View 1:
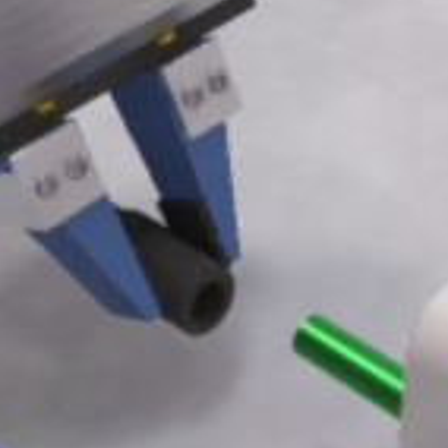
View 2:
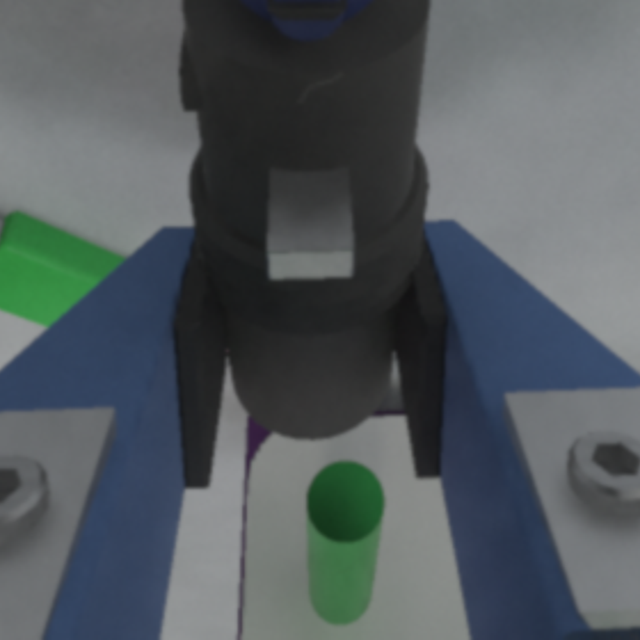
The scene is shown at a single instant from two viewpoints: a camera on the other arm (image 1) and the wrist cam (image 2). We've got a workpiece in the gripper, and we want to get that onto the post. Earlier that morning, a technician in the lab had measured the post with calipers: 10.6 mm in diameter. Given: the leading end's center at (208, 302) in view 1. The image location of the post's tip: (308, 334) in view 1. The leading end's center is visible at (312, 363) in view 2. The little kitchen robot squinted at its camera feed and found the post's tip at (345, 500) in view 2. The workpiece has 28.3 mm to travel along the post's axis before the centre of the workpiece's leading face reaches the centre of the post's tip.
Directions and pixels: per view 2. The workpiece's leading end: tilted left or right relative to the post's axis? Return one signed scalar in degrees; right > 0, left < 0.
0

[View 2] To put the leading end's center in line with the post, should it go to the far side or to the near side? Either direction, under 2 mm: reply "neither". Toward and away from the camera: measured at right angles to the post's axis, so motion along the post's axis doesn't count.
near side

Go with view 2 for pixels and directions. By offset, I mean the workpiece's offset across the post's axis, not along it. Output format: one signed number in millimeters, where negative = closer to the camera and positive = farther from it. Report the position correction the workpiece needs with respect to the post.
-5

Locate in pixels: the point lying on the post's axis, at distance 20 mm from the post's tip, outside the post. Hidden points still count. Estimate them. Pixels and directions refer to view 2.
(349, 436)

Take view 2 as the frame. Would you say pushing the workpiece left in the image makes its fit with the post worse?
Yes

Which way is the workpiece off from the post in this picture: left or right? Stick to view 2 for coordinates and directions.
left

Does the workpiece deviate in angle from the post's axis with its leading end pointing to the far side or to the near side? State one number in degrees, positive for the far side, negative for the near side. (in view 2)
-2

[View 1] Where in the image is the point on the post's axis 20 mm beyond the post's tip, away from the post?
(244, 293)

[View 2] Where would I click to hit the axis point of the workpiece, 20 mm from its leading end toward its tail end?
(310, 254)

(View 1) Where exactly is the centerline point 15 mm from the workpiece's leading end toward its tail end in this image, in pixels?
(165, 276)

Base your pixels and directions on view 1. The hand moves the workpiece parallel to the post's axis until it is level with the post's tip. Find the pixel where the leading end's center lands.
(296, 359)

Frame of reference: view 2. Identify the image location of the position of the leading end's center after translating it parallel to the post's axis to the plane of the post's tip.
(313, 463)

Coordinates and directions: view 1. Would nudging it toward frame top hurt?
No

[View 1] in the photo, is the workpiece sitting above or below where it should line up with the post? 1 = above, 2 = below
2
